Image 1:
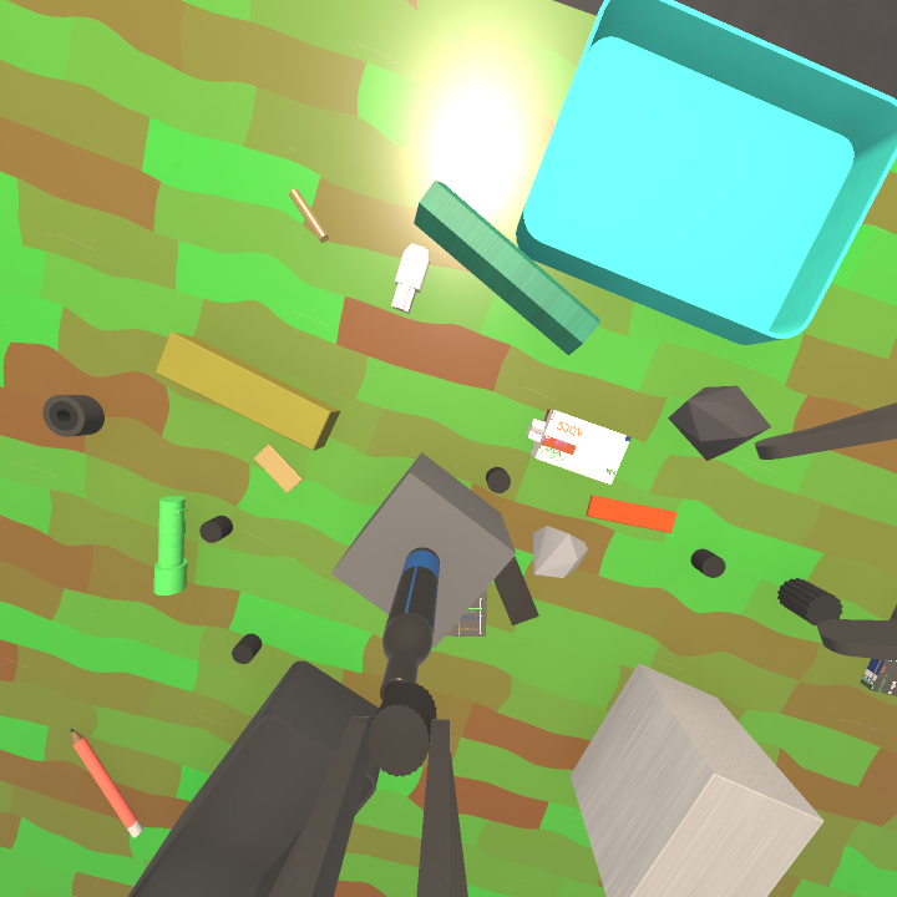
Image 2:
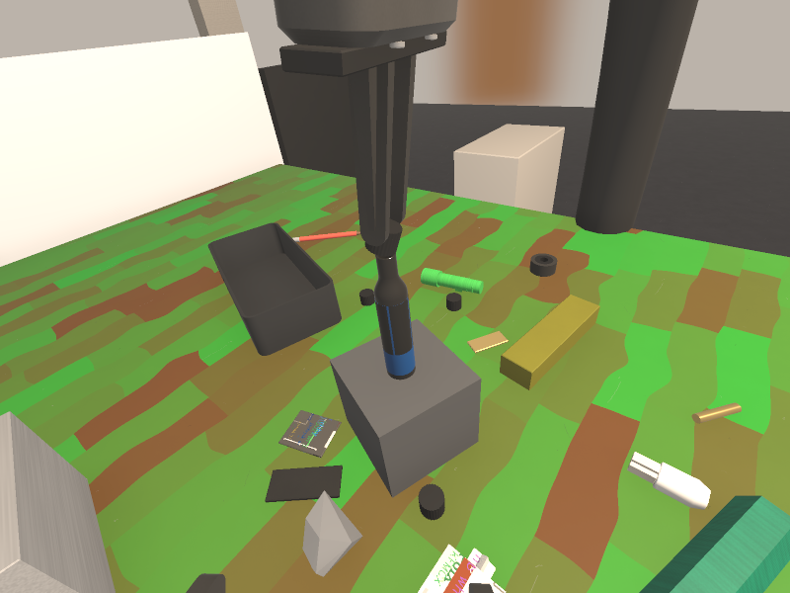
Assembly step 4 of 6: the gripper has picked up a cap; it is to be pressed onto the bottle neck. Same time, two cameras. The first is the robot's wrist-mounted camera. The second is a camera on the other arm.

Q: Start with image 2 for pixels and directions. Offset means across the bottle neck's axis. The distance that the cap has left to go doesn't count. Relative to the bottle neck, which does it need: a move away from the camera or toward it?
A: away
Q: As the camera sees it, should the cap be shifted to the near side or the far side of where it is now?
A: the far side
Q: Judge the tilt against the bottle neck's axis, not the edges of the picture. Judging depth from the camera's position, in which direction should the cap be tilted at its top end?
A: Away from the camera's position
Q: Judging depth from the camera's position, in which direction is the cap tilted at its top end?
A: Toward the camera's position
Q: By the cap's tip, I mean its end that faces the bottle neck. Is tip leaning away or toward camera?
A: away
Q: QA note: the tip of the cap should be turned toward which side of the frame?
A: Right
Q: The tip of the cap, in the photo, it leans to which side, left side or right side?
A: left
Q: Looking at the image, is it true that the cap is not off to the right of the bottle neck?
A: Yes
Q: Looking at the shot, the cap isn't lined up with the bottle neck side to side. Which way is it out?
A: Left
